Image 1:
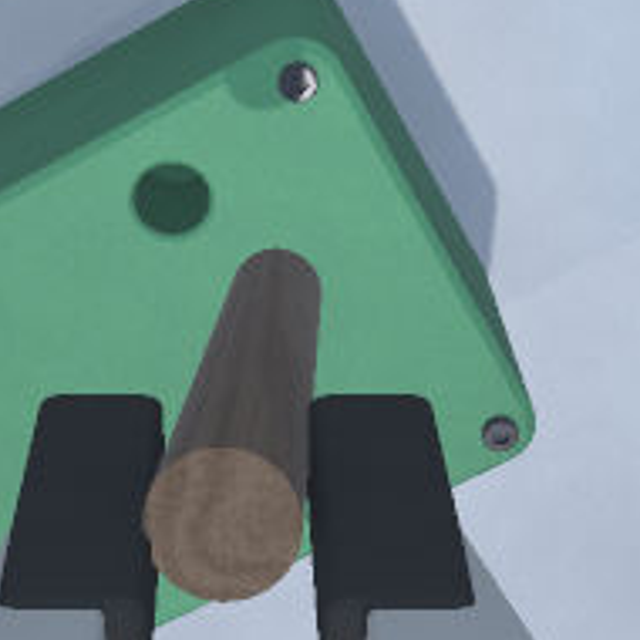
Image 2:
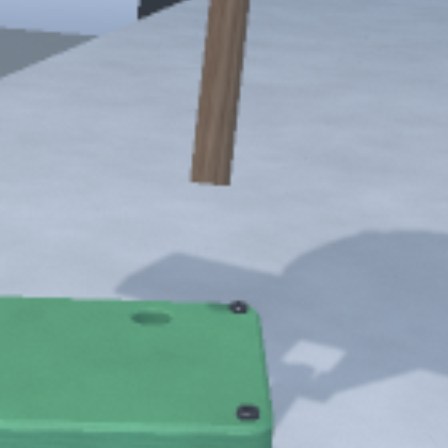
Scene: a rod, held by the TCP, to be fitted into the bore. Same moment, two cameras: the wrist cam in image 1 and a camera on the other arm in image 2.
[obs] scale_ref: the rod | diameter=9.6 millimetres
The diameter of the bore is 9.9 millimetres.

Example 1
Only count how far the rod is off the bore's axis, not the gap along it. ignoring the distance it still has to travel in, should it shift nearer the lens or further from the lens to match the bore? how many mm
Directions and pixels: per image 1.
further from the lens, 3.7 mm

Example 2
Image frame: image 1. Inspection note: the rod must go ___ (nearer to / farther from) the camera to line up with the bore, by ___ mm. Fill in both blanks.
Farther from, 3.7 mm

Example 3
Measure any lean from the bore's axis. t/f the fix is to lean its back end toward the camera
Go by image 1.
false

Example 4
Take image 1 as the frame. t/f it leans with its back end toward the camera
true

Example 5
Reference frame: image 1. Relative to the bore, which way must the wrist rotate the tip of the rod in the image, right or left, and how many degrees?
Left, 4 degrees

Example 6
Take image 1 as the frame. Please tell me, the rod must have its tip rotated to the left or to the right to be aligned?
To the left.
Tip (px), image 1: (276, 292)
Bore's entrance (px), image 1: (171, 201)
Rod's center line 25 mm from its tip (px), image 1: (264, 342)
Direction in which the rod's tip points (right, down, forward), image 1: [0.07, -0.17, 0.98]
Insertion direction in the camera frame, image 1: [0.00, -0.40, 0.92]
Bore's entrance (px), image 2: (152, 316)
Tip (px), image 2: (209, 184)
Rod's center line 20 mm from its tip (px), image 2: (218, 100)
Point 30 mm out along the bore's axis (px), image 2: (156, 199)
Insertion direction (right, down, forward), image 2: [-0.06, 0.97, 0.22]
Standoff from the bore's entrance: 35.4 mm
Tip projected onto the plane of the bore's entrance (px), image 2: (202, 323)
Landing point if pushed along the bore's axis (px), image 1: (269, 176)

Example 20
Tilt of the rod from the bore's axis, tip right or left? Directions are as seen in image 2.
Left

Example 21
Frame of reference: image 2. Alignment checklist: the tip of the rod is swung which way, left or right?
left

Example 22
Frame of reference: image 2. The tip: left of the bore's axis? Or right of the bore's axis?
Right
